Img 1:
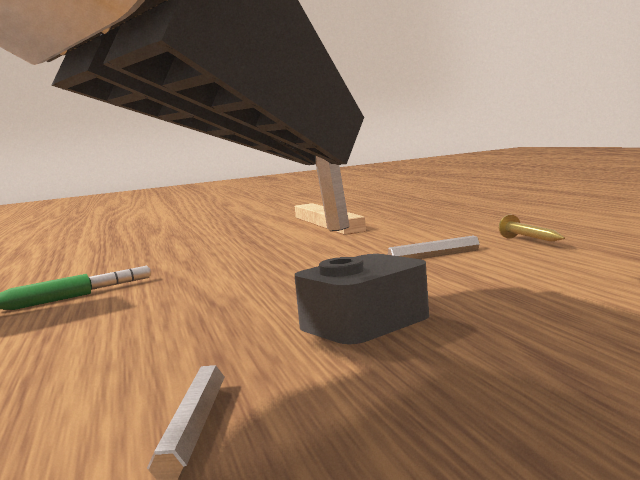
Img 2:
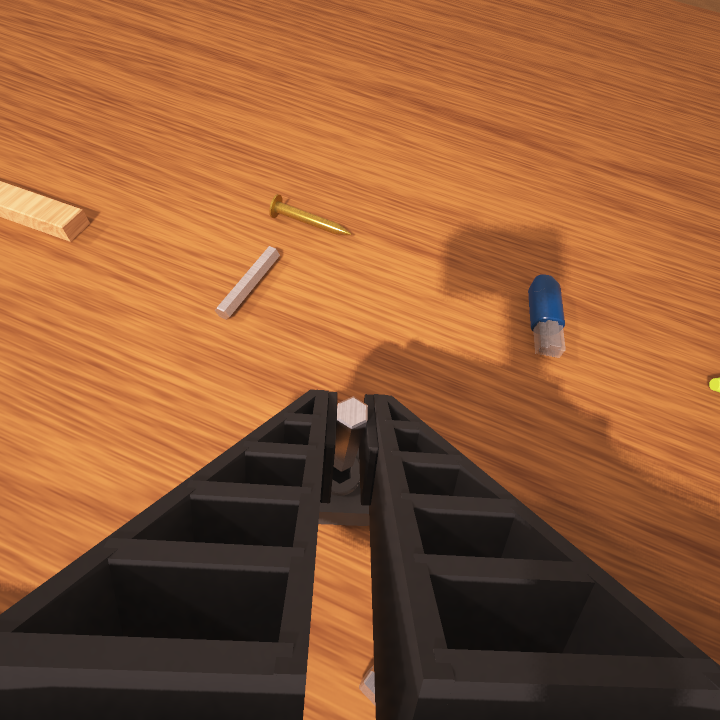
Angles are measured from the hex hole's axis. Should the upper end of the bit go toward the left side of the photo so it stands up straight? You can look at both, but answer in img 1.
No

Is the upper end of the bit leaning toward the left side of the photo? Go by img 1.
Yes

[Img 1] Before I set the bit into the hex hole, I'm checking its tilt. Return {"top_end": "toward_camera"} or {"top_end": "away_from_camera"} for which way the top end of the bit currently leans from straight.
{"top_end": "toward_camera"}

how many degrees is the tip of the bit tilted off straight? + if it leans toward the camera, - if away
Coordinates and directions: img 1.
-3°
